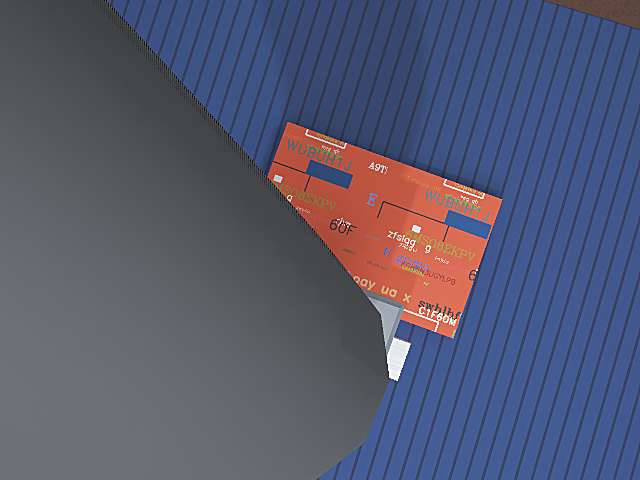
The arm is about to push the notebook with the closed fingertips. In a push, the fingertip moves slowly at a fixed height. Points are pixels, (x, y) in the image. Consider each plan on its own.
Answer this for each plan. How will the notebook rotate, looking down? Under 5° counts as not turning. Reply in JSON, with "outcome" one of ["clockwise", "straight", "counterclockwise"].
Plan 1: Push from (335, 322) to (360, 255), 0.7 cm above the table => {"outcome": "straight"}
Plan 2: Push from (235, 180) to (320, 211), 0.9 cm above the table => {"outcome": "straight"}
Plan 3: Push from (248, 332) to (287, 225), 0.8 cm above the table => {"outcome": "clockwise"}
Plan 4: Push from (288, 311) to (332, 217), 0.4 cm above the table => {"outcome": "clockwise"}
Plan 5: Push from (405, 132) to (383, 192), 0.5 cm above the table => {"outcome": "straight"}
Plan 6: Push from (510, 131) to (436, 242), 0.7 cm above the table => {"outcome": "clockwise"}
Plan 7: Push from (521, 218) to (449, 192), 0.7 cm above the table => {"outcome": "counterclockwise"}
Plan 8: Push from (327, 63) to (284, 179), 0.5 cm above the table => {"outcome": "counterclockwise"}
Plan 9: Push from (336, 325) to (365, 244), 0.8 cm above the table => {"outcome": "straight"}
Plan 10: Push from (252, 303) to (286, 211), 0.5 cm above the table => {"outcome": "clockwise"}
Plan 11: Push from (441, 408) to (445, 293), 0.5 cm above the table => {"outcome": "counterclockwise"}
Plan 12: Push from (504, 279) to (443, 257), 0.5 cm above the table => {"outcome": "straight"}
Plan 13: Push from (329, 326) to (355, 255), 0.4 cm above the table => {"outcome": "straight"}
